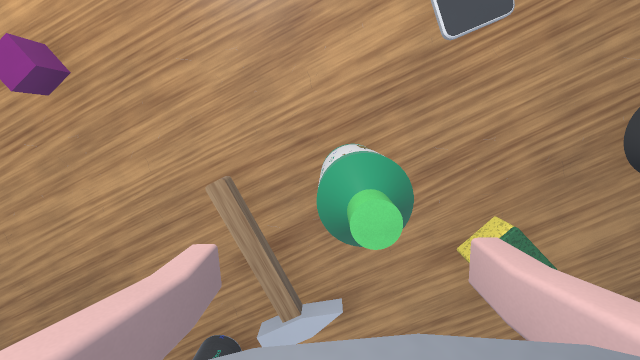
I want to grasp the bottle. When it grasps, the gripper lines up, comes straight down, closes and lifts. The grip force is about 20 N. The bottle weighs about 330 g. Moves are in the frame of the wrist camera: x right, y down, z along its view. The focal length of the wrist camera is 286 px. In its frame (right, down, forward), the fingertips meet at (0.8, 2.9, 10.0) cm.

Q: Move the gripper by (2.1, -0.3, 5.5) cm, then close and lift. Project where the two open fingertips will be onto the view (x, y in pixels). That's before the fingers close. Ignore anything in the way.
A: (293, 230) and (455, 226)

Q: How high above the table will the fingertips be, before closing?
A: 16.0 cm

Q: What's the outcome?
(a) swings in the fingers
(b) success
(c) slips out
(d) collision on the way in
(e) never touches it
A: b
